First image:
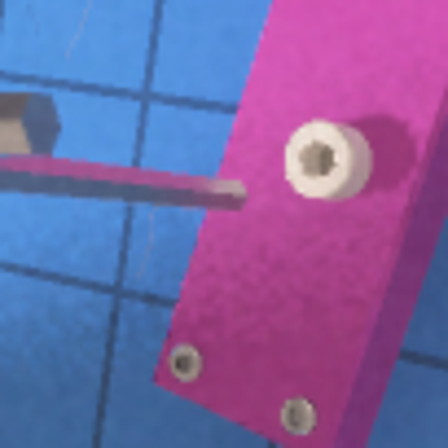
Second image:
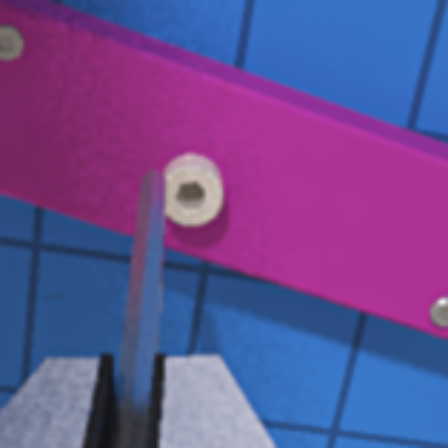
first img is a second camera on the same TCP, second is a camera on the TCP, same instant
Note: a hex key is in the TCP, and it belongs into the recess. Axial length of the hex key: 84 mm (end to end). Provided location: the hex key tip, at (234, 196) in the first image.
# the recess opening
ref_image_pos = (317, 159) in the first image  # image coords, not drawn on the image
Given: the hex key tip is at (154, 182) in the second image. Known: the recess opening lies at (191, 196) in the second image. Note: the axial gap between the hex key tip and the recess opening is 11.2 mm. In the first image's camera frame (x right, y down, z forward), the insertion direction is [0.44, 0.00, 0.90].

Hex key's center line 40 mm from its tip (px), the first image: (50, 176)
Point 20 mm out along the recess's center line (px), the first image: (243, 149)
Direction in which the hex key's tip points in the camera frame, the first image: [0.40, 0.01, 0.92]
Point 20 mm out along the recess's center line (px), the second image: (189, 242)
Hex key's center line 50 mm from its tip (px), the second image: (140, 347)
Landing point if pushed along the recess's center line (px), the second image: (157, 159)
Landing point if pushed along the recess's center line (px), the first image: (275, 199)

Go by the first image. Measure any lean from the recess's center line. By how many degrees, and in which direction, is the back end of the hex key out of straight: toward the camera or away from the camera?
2.5°, toward the camera

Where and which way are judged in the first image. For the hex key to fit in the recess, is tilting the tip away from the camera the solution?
No

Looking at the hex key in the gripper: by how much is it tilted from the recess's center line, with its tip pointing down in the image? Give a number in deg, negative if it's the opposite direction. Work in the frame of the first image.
0.9

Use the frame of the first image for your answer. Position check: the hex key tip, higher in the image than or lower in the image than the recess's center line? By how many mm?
Lower, 5.9 mm

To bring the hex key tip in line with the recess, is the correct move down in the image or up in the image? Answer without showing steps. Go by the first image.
Up

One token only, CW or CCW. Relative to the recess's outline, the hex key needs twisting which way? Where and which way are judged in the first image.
CW

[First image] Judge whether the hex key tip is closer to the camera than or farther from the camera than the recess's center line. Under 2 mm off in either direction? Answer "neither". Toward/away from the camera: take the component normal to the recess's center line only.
Farther

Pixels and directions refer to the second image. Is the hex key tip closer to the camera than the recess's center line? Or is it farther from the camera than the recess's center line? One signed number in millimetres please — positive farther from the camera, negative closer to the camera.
-5.6

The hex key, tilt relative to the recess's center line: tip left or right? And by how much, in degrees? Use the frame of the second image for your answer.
Left, 0.9°

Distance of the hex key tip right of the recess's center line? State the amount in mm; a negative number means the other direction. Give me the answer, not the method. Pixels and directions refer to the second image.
-5.8
